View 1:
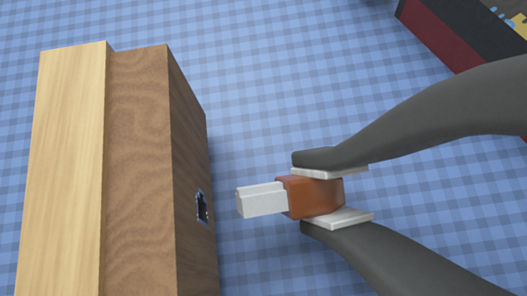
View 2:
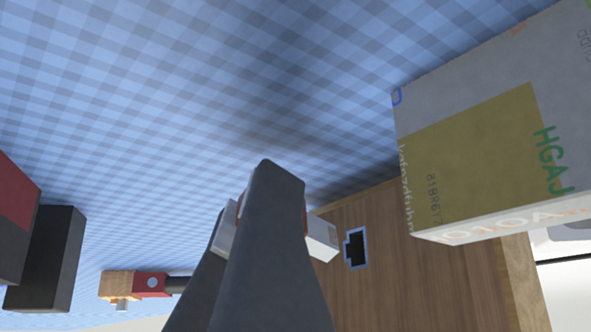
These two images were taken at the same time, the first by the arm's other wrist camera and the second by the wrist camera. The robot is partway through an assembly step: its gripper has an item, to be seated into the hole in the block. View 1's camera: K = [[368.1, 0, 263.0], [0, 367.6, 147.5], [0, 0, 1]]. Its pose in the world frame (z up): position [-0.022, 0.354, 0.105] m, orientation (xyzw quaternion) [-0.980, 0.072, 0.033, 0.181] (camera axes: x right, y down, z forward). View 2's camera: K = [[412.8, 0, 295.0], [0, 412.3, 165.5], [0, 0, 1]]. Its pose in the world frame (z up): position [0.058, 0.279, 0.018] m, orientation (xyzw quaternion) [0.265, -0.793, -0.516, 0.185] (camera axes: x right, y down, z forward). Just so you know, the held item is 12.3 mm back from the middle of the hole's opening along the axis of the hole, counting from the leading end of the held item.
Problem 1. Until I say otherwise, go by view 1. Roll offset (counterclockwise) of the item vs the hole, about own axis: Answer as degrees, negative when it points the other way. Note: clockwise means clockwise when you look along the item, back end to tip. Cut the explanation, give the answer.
24
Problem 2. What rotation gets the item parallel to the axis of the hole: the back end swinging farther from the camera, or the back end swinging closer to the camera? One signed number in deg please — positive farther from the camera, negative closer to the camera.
-16
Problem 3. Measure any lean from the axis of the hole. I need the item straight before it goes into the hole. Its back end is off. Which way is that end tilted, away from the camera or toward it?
Away from the camera.
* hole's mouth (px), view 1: (202, 210)
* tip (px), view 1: (239, 205)
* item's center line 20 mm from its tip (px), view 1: (296, 195)
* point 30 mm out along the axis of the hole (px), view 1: (293, 197)
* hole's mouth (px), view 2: (357, 248)
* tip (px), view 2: (331, 244)
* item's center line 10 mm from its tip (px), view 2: (308, 232)
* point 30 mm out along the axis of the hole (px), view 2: (290, 237)
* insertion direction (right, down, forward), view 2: [0.79, 0.23, 0.57]
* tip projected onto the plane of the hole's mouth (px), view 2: (357, 248)
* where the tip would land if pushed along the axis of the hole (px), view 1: (202, 210)
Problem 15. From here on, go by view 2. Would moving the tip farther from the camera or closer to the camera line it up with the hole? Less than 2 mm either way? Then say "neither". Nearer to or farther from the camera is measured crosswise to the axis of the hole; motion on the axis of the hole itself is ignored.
neither
